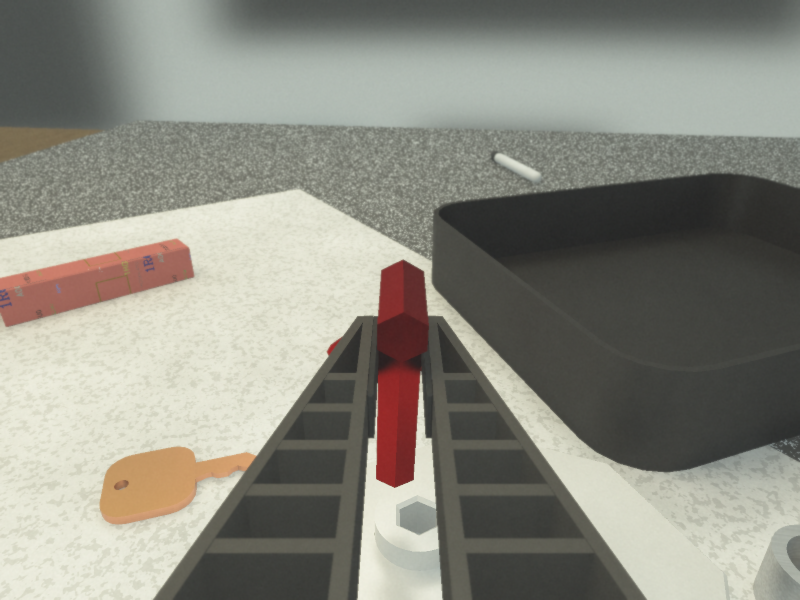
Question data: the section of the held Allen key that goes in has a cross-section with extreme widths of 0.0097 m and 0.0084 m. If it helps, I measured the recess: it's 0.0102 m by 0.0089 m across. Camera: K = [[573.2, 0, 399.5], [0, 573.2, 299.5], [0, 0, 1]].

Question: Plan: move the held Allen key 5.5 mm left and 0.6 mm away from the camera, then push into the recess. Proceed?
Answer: Not yet. That move goes the wrong way. Swing the held Allen key's tail end 2° left, pivoting on its leading end. Shift the held Allen key 5.5 mm right and 0.6 mm away from the camera. Then guide it straight in.
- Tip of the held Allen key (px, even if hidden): (394, 473)
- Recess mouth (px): (418, 514)
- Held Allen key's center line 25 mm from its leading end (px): (398, 384)
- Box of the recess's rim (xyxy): [399, 499, 437, 530]
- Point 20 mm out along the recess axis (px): (419, 449)
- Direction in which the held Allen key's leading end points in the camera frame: [-0.03, 0.88, 0.47]
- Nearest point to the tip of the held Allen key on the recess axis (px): (419, 472)
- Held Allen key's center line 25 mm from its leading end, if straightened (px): (394, 382)
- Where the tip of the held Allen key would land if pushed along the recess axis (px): (395, 516)
